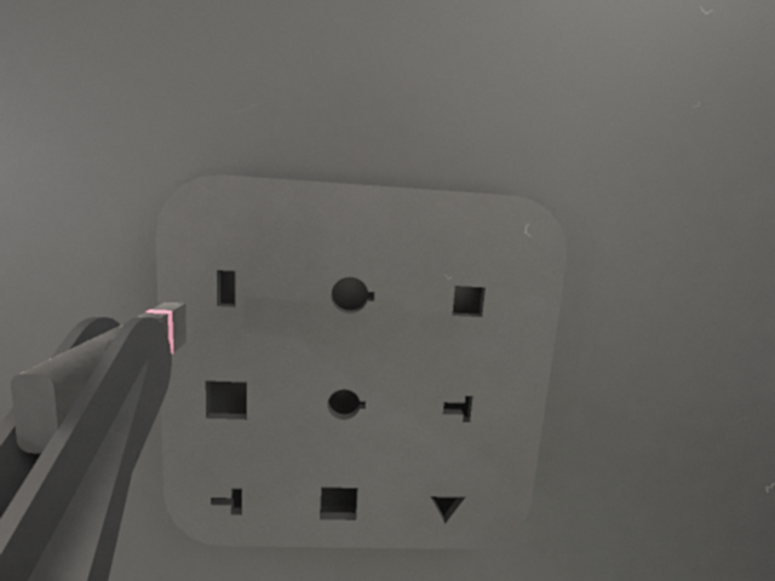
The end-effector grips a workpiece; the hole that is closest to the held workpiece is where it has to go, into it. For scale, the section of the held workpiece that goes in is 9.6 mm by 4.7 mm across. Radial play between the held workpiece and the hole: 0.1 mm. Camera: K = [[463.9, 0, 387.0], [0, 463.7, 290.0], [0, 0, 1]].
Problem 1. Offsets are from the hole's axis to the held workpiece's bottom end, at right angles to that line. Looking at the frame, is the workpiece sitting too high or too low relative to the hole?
Too low
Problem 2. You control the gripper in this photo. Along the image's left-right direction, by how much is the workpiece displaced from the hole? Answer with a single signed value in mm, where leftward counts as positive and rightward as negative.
+8.2 mm
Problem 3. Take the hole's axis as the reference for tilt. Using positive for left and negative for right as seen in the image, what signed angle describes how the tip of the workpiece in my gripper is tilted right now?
-2°
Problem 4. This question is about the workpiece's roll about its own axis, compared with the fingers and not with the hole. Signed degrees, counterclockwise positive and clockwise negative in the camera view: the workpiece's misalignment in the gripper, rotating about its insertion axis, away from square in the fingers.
-3°
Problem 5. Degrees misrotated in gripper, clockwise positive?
+3°
